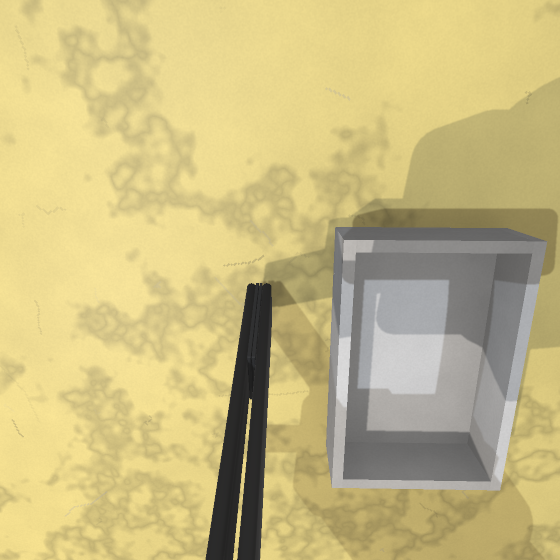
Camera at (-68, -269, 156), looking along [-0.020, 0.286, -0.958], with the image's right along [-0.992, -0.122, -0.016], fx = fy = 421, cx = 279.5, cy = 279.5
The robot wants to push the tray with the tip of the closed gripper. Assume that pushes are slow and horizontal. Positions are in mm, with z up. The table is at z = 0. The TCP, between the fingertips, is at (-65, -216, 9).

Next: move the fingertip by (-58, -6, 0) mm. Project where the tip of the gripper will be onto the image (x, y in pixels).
(419, 304)

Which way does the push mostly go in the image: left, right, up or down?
right

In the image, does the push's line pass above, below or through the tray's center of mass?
Above it

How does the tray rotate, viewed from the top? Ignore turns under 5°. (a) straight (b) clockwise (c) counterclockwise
b
